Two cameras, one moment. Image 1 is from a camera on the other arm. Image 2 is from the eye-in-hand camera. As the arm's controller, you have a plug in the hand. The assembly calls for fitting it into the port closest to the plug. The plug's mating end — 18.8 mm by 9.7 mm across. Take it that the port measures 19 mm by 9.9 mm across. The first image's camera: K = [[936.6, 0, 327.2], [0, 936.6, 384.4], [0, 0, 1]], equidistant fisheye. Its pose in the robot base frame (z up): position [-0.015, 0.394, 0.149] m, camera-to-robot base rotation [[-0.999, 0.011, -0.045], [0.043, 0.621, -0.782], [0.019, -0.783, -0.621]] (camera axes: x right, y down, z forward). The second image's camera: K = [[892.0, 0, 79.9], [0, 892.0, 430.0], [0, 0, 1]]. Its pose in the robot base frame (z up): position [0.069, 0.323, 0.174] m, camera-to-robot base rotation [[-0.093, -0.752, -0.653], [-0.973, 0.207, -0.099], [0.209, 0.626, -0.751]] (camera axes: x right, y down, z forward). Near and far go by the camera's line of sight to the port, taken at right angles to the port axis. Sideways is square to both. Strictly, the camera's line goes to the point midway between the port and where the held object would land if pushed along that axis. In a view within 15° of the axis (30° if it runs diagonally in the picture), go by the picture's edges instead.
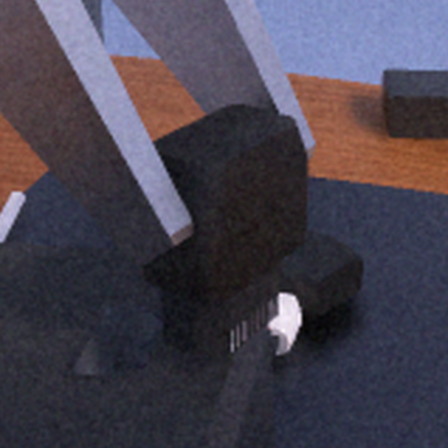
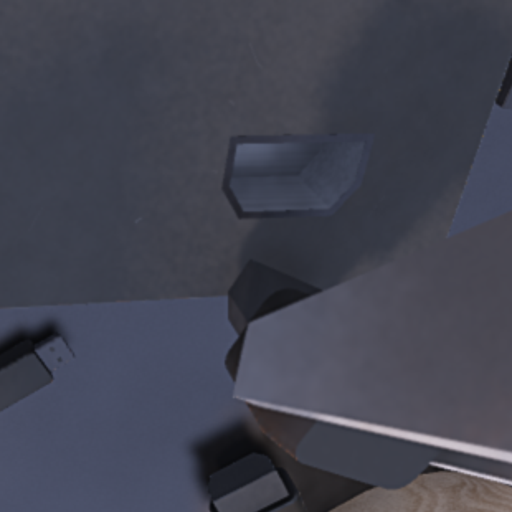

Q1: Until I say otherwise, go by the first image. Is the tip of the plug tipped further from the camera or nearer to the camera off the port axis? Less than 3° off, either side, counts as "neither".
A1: neither
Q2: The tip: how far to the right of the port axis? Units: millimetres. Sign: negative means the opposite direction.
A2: 17
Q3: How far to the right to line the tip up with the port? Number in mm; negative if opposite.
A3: -17
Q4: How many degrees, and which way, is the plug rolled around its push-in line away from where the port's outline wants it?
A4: 25° clockwise.
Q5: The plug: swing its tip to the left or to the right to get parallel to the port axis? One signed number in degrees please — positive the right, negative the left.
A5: 1
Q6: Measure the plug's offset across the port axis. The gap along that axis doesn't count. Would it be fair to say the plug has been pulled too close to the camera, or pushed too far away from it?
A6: pulled
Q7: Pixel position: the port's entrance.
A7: (119, 339)
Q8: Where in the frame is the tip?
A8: (228, 325)
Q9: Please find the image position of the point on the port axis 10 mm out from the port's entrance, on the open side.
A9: (112, 286)
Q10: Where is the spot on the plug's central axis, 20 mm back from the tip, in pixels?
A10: (225, 208)
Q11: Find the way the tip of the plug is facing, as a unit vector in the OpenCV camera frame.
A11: [-0.04, 0.79, 0.61]
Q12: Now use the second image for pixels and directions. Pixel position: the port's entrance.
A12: (294, 177)
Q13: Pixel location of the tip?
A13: (279, 305)
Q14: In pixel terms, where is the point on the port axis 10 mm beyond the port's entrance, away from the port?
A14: (324, 208)
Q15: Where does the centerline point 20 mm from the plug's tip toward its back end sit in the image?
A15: (337, 385)
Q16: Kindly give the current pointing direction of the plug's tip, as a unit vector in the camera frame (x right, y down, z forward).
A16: [-0.22, -0.64, 0.74]
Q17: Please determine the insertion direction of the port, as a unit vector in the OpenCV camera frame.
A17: [-0.21, -0.63, 0.75]
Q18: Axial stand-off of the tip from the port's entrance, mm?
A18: 5 mm
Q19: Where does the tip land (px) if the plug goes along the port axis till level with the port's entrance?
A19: (268, 289)
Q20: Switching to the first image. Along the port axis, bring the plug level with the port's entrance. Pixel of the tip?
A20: (230, 349)
